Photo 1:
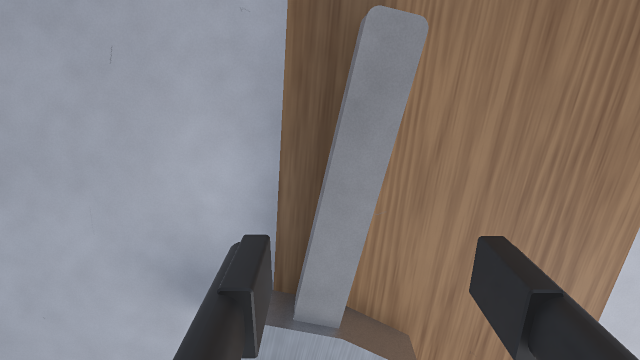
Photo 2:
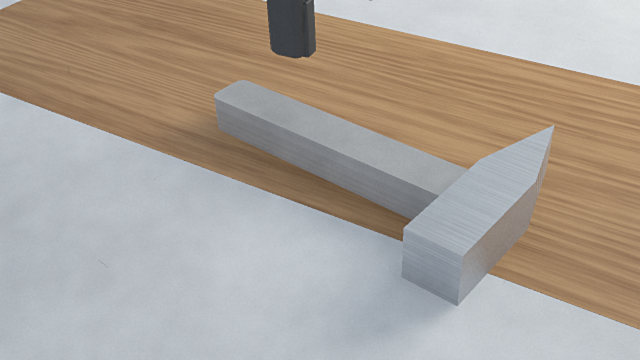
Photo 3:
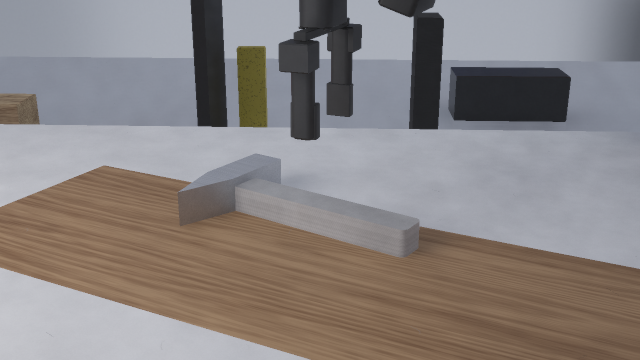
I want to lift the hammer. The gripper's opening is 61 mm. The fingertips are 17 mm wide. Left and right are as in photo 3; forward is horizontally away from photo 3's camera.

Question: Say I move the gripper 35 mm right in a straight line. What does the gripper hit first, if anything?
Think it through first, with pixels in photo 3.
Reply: Path of the gripper's tip: (323, 125) to (369, 125)
Height above the table: 85 mm to 85 mm
Nothing is in the way.
Answer: Nothing
